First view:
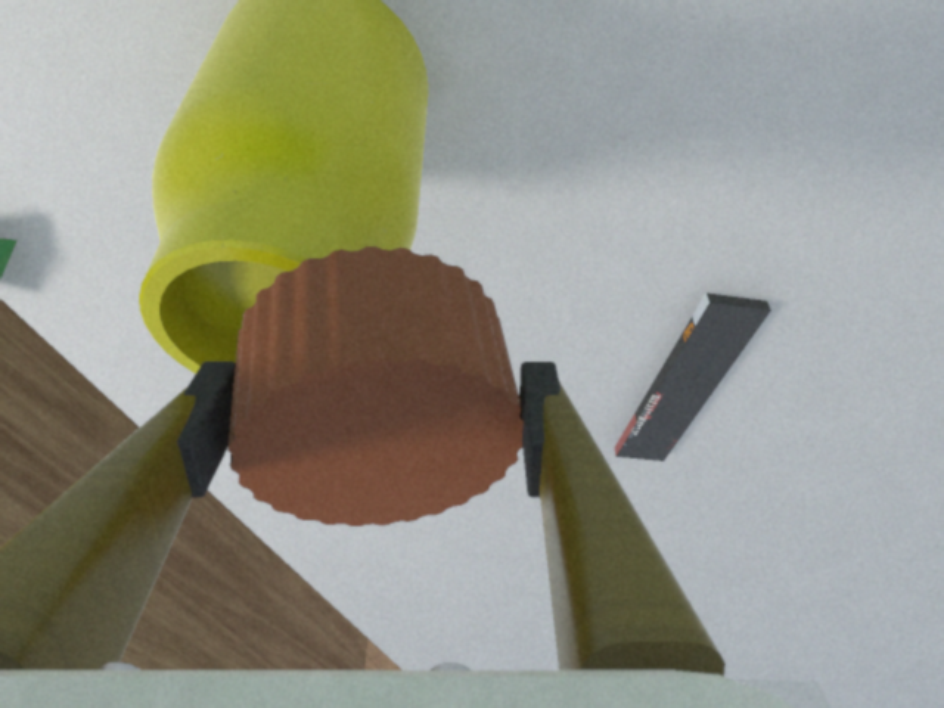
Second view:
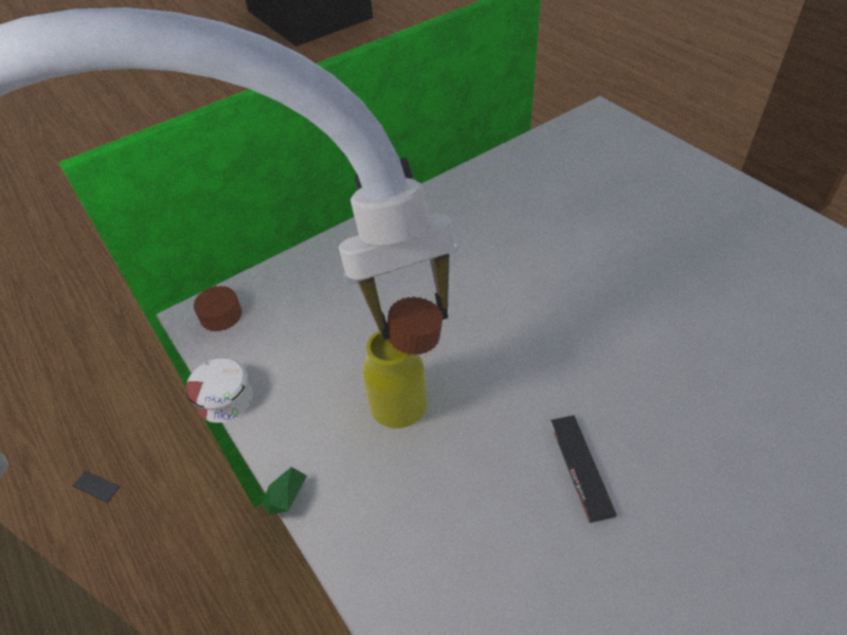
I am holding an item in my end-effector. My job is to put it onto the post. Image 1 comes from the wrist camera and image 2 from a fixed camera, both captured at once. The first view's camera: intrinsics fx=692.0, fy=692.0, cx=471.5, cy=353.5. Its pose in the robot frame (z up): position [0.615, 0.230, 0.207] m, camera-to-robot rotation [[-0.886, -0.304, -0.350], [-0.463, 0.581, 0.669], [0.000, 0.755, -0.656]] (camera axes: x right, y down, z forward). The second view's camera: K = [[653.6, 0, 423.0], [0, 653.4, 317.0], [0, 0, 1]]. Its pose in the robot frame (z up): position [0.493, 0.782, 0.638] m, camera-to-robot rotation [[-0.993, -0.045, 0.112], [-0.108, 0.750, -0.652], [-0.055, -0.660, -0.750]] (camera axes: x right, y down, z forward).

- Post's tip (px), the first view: (256, 330)
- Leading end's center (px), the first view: (373, 346)
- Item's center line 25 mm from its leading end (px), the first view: (381, 438)
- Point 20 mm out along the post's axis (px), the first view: (236, 400)
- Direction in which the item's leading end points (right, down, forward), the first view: [-0.15, -0.75, 0.65]
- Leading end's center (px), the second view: (413, 334)
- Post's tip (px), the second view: (389, 345)
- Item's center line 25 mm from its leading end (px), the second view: (415, 318)
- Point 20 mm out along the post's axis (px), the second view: (387, 333)
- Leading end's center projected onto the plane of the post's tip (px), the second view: (413, 337)
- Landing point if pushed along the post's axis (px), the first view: (375, 331)
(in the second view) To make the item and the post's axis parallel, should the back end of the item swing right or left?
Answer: Left
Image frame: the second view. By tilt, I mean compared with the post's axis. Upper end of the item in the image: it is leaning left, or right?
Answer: right
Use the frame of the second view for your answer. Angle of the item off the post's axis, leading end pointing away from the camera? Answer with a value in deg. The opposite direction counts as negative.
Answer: -2
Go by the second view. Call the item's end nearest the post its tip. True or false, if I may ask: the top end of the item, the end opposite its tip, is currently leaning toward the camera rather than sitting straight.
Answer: False
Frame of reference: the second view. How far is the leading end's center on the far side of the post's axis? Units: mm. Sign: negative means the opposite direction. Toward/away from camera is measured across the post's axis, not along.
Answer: 6.3
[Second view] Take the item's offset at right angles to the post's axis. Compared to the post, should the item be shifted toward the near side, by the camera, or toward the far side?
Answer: Toward the near side, 6.3 mm.
